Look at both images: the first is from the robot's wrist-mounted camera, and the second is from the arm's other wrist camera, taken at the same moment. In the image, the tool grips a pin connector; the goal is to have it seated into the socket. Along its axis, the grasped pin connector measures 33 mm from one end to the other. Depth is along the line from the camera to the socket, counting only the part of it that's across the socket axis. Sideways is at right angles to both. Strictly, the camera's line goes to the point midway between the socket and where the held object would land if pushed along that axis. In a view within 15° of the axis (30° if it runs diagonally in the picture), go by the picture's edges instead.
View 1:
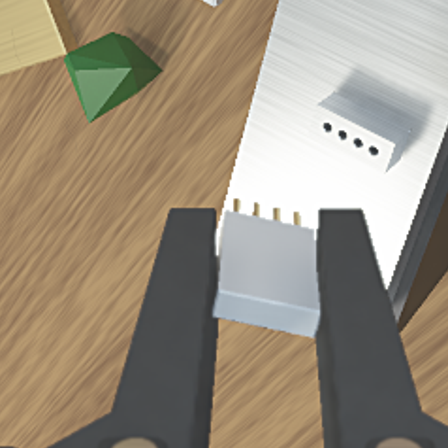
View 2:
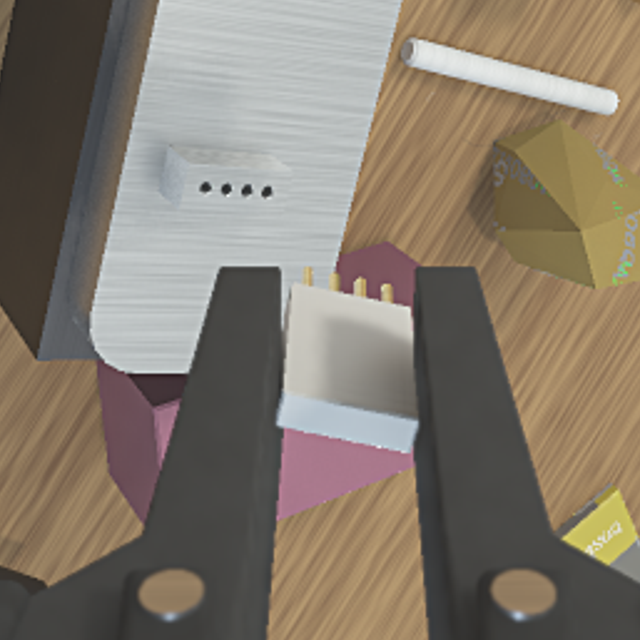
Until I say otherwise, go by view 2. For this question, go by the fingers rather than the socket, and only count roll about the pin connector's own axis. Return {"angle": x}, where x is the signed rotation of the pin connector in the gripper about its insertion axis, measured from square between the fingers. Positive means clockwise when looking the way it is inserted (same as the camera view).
{"angle": 13}

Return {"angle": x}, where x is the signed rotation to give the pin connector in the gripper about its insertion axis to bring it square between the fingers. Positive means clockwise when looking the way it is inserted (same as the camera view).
{"angle": -13}

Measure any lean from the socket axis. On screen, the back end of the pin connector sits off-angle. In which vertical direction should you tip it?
Up

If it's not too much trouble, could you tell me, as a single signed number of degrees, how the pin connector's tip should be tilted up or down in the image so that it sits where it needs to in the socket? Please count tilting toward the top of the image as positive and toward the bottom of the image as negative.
-21°

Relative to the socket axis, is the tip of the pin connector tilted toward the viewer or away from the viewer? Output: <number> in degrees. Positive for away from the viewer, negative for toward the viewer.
21

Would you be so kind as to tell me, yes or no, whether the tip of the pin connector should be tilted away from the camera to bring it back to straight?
No
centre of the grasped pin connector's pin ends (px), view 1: (266, 207)
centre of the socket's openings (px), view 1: (350, 139)
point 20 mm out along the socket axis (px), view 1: (303, 177)
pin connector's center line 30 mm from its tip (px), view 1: (266, 304)
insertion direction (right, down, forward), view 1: [0.50, -0.27, 0.82]
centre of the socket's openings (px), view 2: (237, 190)
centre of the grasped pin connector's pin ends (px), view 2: (347, 279)
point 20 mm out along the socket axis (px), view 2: (299, 240)
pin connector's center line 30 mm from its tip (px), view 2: (347, 409)
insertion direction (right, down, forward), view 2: [-0.50, -0.26, 0.83]
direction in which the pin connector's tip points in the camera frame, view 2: [0.00, -0.31, 0.95]
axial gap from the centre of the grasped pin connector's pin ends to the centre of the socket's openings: 33.4 mm
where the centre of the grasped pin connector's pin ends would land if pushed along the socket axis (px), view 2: (237, 190)
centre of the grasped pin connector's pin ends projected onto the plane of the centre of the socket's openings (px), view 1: (350, 139)
